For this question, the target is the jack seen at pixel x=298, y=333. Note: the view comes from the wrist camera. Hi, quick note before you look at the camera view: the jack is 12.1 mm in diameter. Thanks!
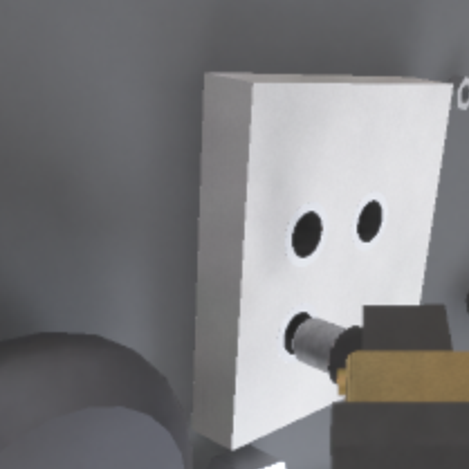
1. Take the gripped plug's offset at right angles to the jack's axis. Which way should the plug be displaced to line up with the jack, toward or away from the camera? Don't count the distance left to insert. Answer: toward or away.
away
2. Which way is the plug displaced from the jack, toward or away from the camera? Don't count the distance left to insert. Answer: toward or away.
toward
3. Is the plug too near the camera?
Yes
